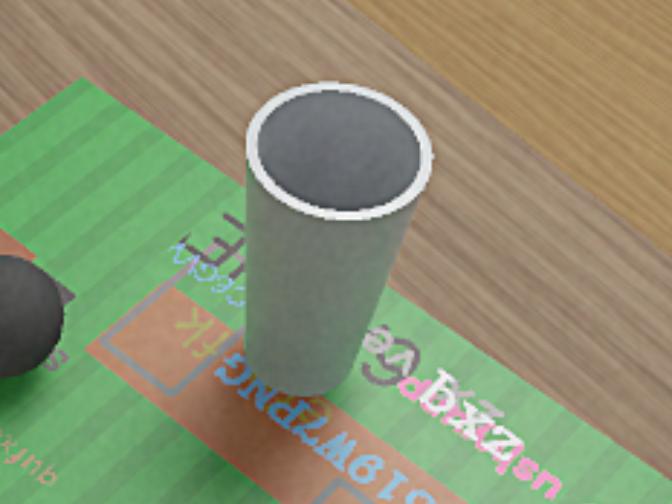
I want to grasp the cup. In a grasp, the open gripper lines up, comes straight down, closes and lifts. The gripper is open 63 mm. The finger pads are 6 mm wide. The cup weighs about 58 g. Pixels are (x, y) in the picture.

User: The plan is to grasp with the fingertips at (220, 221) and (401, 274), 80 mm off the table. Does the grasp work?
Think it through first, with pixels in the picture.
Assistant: Way in: clear.
The fingers overlap it by 32 mm from their tips.
Width at the pads: 51 mm
Once gripped, the pads press on it about 20° from head-on.
Weight: about 58 g
Center of mass: (317, 259), 17 mm horizontally from the middle of where it's gripped
The pads can hold that.
Answer: Yes.
